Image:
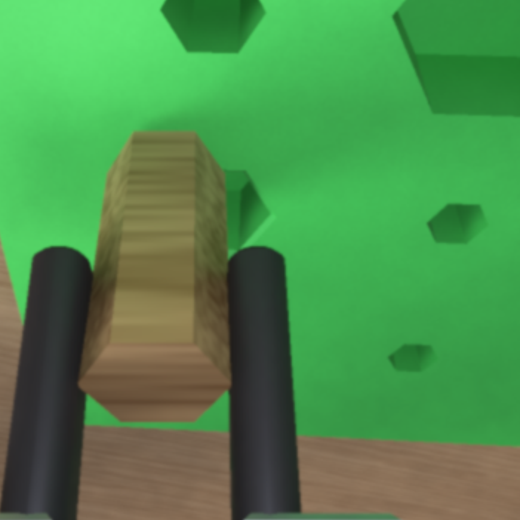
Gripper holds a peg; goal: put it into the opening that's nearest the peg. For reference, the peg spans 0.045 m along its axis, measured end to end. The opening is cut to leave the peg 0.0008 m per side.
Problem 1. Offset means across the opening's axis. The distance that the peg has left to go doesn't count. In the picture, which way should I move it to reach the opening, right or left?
right

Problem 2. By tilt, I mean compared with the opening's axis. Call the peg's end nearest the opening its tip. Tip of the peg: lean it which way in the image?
Right

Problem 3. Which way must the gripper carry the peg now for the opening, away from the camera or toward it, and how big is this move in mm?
Away from the camera, 9 mm.
